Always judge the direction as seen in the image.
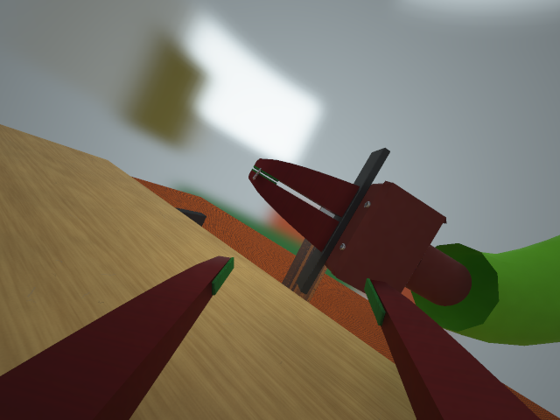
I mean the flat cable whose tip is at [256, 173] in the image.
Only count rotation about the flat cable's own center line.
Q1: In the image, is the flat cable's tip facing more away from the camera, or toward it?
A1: Toward
